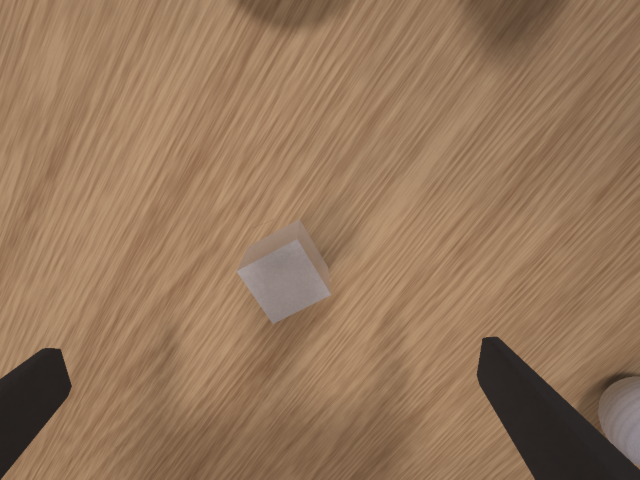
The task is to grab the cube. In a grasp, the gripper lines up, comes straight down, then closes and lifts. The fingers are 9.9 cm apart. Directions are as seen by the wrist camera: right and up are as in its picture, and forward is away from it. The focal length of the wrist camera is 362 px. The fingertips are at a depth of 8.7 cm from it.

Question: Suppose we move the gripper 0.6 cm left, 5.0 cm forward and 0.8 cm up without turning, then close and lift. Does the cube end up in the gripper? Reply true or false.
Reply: false

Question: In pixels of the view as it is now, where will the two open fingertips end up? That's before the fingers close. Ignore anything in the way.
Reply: (144, 299) and (406, 292)

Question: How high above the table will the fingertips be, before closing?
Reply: 3.2 cm

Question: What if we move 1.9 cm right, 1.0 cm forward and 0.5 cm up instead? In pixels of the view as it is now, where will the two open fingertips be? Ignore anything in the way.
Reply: (163, 336) and (530, 327)

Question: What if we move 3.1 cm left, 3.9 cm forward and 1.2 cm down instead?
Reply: (53, 362) and (340, 354)

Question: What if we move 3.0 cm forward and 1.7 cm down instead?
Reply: (131, 388) and (438, 379)

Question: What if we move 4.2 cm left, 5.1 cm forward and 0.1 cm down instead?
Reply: (49, 323) and (310, 317)

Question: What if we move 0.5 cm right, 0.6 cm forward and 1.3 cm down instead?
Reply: (100, 409) and (487, 398)

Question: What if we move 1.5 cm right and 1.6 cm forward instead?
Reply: (160, 348) and (507, 339)

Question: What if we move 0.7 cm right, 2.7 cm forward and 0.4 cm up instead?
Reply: (151, 326) and (464, 318)
